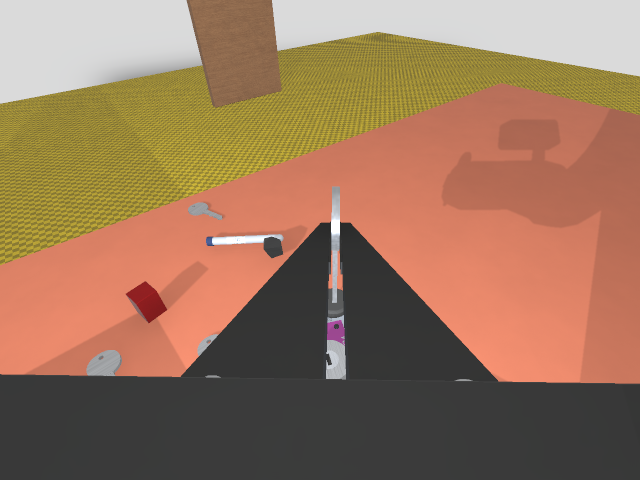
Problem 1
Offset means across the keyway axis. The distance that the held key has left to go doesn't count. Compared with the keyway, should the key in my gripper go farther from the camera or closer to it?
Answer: It should go farther from the camera.

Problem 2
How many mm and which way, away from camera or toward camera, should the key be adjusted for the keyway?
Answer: 13.6 mm away from the camera.

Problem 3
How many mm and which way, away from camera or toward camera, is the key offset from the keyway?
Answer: 13.6 mm toward the camera.

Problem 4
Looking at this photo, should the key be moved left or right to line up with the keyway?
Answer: It should be moved left.

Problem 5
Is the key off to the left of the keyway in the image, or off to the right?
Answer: It's off to the right.

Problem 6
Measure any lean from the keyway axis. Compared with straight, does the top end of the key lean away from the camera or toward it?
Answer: away

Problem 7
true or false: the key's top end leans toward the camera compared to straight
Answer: false

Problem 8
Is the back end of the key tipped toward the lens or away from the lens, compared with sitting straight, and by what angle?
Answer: Away from the lens, 10°

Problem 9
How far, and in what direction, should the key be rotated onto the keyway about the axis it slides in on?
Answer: 16 degrees counterclockwise

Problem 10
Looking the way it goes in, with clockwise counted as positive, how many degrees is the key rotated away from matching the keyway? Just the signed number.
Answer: +16
